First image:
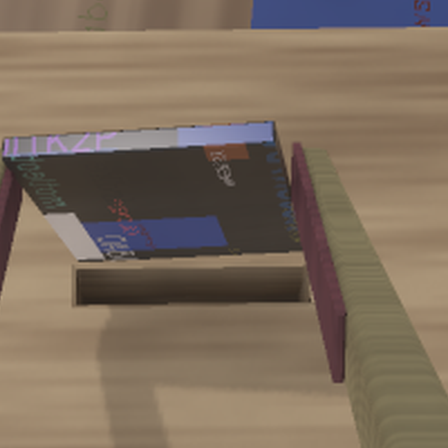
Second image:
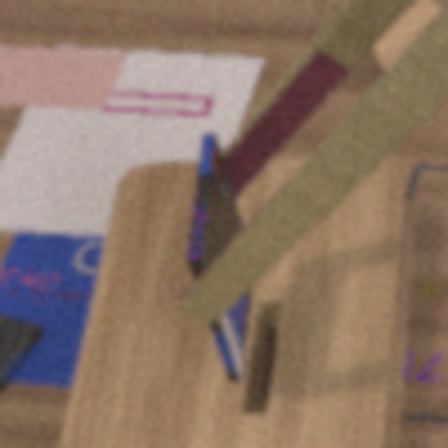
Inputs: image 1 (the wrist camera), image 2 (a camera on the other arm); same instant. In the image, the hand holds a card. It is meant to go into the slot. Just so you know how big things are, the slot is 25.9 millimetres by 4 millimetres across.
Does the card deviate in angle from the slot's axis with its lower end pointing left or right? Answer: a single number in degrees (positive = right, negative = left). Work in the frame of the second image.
3
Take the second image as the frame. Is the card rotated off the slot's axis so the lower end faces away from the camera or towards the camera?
away
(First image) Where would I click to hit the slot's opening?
[193, 284]
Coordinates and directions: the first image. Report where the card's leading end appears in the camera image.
[190, 248]
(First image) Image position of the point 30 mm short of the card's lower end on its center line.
[140, 148]
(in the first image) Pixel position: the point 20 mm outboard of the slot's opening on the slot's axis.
[197, 230]
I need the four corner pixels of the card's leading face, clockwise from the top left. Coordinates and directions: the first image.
[80, 244], [302, 232], [303, 252], [79, 263]
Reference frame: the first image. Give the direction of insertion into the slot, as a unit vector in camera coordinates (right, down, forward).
[0.00, 0.47, 0.88]
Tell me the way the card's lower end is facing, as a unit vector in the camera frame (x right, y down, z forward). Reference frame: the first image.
[0.17, 0.47, 0.87]
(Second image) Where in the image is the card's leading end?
[242, 322]
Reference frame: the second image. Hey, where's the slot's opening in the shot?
[261, 355]
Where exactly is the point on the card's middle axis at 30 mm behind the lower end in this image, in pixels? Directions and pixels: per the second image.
[203, 202]
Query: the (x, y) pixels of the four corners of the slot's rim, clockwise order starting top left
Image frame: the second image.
[257, 301], [281, 300], [265, 411], [241, 411]
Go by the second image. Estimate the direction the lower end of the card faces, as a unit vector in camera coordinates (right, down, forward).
[0.06, 0.45, 0.89]
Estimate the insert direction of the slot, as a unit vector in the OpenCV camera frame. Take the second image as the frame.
[0.05, 0.60, 0.80]
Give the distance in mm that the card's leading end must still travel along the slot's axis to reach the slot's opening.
8.0 mm
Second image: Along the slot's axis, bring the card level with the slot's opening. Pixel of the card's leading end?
[251, 357]
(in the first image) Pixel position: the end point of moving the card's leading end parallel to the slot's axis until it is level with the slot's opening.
[188, 268]
